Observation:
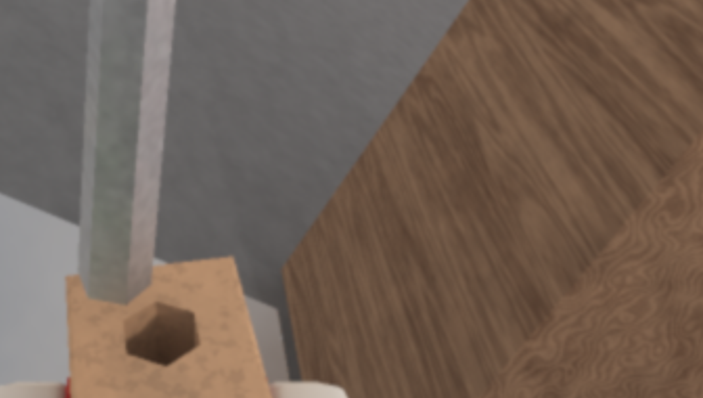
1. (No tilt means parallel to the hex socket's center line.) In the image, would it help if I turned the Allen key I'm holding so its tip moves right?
Yes

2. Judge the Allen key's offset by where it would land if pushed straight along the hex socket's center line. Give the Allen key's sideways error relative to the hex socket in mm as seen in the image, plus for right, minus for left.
-4 mm

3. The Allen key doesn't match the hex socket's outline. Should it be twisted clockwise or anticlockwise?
clockwise

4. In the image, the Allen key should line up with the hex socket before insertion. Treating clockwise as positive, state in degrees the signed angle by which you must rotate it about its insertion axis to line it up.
+12.8°

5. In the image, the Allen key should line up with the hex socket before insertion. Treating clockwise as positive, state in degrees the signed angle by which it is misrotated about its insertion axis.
-12.8°

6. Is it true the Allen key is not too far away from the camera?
No
